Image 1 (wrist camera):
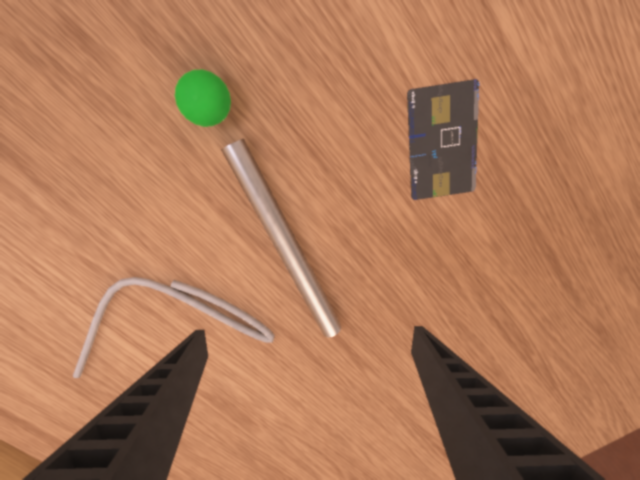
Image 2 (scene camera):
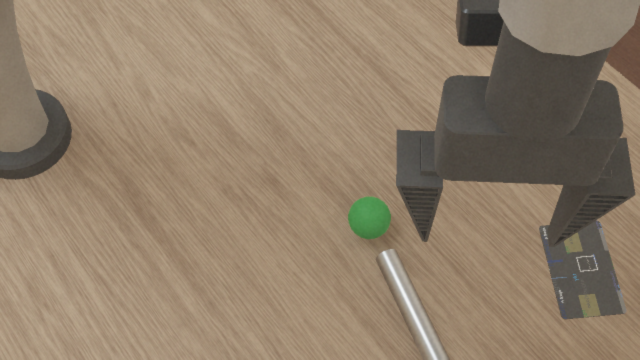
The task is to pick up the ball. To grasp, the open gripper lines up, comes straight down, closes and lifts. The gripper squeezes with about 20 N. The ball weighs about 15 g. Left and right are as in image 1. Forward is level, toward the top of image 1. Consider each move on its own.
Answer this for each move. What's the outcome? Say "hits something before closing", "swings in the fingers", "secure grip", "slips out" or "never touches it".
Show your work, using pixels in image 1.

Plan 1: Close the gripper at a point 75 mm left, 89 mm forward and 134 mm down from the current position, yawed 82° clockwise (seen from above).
Open fingertips: (176, 31) and (209, 158)
Their height above the table: 31 mm
Way in: clear.
The fingers overlap it by 5 mm from their tips.
They meet a corner or a slope.
That's too steep for friction to hold.
Answer: slips out

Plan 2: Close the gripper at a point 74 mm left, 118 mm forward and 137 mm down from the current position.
Open fingertips: (128, 47) and (252, 48)
Their height above the table: 28 mm
Way in: clear.
Between the pads: nothing. They close 8 mm to the side of it.
Answer: never touches it
